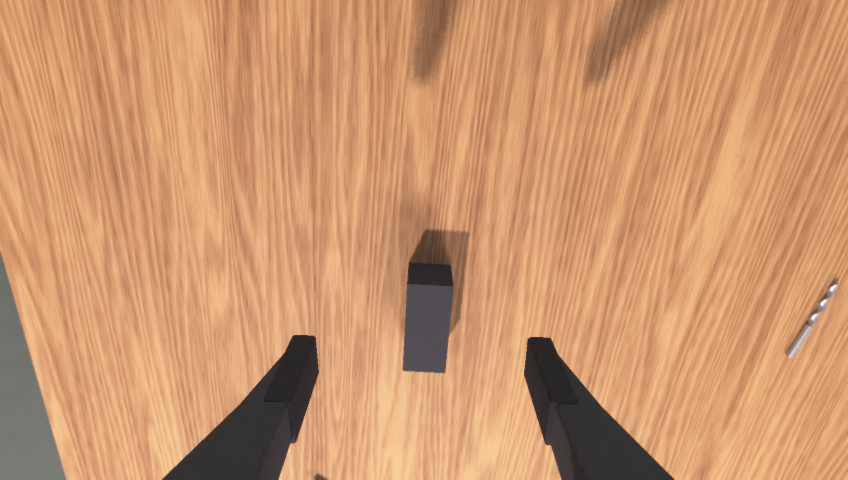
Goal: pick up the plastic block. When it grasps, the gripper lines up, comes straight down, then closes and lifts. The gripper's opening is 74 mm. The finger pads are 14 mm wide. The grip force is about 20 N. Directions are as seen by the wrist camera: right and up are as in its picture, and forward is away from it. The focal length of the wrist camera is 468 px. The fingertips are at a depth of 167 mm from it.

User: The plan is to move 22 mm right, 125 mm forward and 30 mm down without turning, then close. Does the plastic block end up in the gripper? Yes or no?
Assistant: Yes

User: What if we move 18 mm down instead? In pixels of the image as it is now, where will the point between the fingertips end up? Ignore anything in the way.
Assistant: [421, 407]

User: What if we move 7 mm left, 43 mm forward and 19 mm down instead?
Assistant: [406, 375]

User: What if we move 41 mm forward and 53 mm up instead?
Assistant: [422, 213]

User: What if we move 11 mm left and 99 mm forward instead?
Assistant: [402, 312]
